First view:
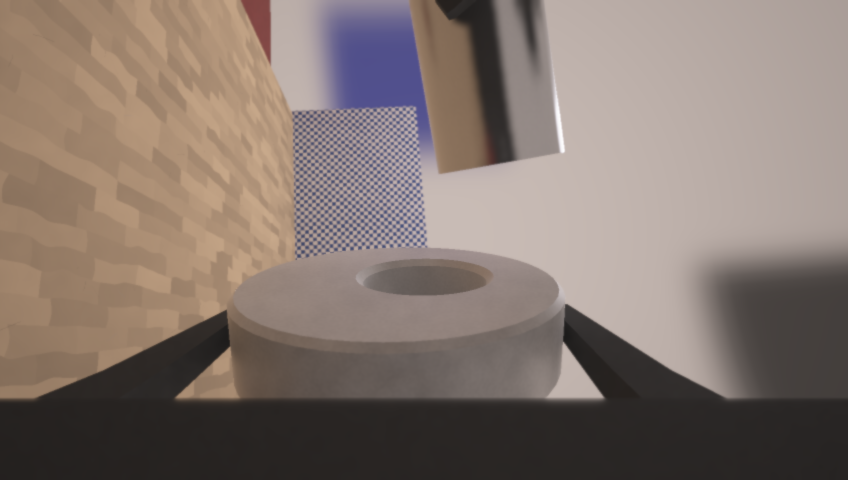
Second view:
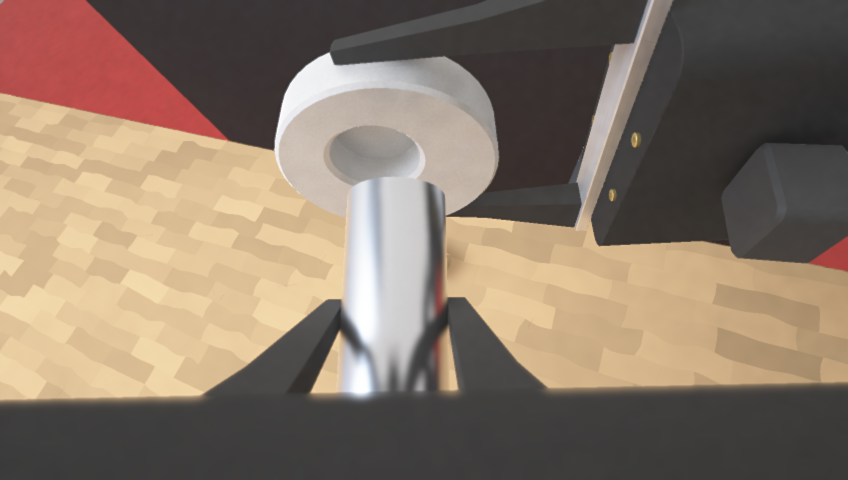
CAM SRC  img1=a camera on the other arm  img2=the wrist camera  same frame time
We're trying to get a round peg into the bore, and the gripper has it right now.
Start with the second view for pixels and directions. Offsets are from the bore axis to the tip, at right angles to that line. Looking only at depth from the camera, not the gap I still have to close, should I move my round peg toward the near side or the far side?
Toward the far side.

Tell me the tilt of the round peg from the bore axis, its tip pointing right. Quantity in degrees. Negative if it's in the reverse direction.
-1

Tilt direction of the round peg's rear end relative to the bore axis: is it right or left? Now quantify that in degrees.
Right, 1 degree

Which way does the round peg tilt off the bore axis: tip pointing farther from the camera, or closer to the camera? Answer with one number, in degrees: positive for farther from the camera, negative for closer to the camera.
-10
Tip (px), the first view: (499, 163)
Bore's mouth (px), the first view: (424, 274)
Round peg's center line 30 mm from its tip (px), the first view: (480, 40)
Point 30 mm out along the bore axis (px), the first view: (424, 172)
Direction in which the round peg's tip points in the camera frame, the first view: [0.17, 0.97, 0.14]
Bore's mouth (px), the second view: (375, 161)
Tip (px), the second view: (396, 198)
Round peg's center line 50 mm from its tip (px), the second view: (394, 359)
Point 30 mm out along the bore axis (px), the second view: (371, 225)
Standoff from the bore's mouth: 32.5 mm
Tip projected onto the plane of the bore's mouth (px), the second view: (398, 123)
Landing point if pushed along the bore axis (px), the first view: (496, 287)
